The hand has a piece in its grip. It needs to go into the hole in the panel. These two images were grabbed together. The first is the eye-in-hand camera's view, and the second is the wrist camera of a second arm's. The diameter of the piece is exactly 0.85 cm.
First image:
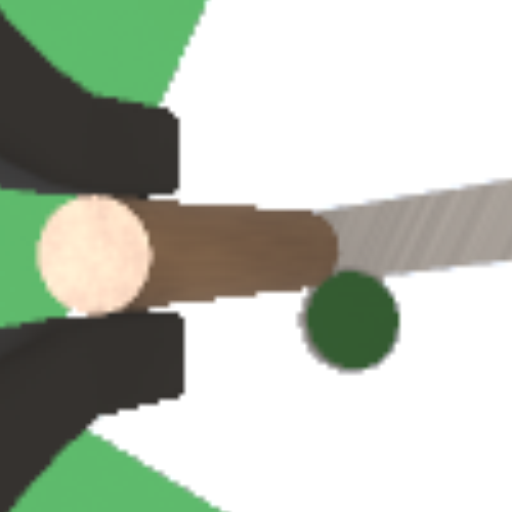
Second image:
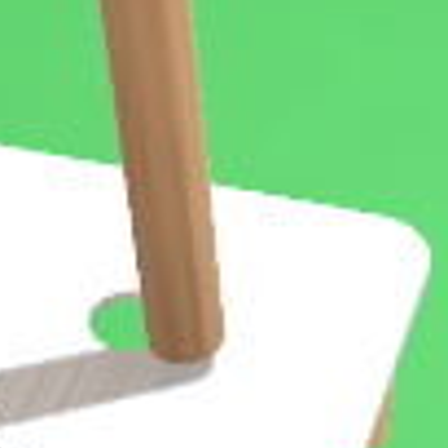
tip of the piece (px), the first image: (298, 249)
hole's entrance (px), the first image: (349, 320)
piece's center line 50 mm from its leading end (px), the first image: (154, 253)
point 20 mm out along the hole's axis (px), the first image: (285, 330)
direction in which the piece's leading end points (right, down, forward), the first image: [0.38, 0.04, 0.93]
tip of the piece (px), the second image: (186, 336)
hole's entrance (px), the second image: (135, 317)
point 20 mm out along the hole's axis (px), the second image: (133, 165)
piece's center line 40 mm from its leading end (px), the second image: (146, 12)
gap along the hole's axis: 2.9 mm
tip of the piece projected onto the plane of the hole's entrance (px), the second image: (186, 357)
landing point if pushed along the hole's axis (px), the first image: (307, 249)
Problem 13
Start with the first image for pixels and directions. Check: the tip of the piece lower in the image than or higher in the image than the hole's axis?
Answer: higher
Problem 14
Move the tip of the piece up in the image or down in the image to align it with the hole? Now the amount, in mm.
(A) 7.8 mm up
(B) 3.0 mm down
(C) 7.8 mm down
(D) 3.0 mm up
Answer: C
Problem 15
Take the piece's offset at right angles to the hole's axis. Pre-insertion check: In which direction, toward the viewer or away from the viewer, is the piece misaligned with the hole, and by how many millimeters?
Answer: Away from the viewer, 3.7 mm
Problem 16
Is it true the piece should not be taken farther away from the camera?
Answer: Yes
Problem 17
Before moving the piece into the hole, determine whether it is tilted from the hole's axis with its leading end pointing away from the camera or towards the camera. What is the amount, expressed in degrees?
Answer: away, 6°
